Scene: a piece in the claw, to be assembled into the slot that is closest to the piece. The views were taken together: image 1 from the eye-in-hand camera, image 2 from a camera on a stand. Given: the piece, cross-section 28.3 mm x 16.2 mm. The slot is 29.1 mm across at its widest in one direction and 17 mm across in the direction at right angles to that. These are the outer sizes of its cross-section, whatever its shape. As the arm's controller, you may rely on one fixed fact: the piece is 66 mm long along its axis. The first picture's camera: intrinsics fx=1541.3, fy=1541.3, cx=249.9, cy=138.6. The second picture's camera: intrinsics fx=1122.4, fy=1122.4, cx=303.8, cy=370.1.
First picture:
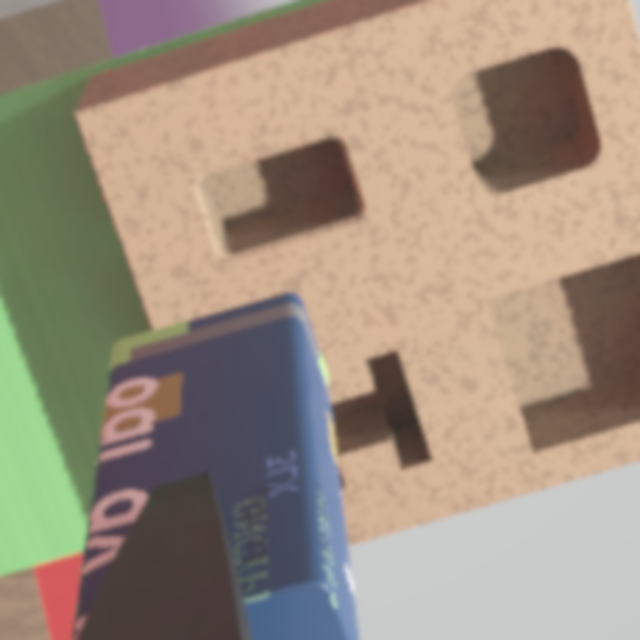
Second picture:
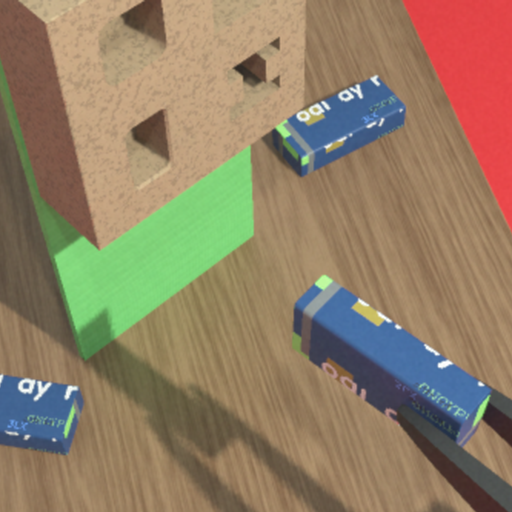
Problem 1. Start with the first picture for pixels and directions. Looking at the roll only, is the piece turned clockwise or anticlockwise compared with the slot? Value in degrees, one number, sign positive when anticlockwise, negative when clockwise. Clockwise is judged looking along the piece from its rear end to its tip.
-0.7

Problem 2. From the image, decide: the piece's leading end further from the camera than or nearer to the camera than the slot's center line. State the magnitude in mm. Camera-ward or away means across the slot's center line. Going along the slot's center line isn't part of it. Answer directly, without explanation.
0.3 mm further

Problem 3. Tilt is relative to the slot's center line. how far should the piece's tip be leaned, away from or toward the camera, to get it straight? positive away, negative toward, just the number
+6.5°

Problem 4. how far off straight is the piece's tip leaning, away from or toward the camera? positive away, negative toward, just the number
-6.5°

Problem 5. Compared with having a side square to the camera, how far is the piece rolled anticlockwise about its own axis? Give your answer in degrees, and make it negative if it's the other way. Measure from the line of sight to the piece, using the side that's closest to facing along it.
18.0
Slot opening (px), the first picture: (280, 198)
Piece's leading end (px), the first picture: (220, 363)
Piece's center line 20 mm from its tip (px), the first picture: (219, 437)
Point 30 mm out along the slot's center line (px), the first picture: (283, 245)
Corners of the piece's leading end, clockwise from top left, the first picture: (108, 342), (298, 287), (330, 384), (144, 435)
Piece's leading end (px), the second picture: (308, 312)
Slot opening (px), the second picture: (150, 150)
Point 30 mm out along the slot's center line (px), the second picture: (206, 198)
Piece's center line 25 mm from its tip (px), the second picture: (367, 353)
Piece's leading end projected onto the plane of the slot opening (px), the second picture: (147, 173)
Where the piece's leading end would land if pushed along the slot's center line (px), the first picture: (228, 200)
